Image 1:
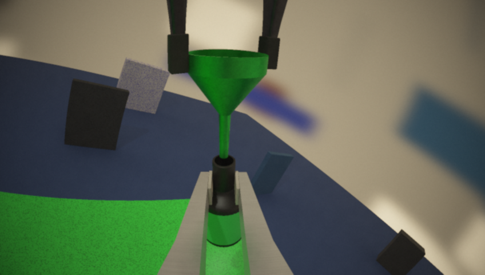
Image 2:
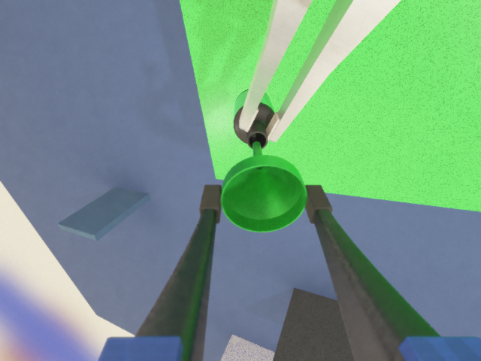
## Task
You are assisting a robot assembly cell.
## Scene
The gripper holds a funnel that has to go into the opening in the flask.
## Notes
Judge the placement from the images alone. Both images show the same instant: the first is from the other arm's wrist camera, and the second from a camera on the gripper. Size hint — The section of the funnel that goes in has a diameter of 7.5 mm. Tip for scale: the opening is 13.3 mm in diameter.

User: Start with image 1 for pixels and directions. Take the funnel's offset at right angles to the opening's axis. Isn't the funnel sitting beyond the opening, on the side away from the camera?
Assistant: Yes
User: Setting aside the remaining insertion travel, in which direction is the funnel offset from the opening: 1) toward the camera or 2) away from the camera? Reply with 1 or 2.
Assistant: 2
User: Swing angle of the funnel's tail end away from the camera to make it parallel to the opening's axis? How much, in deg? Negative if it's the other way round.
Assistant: 0
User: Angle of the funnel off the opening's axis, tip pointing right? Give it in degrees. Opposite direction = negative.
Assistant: 0
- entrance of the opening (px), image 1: (224, 160)
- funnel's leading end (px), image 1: (223, 155)
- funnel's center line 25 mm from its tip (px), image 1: (224, 123)
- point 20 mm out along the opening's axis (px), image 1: (224, 134)
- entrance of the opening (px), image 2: (257, 141)
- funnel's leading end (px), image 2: (256, 145)
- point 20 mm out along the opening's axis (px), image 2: (259, 153)
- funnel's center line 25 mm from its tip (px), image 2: (258, 161)
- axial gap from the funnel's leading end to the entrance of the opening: 2 mm
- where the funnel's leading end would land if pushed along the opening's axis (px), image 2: (256, 143)
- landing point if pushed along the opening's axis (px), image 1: (223, 158)
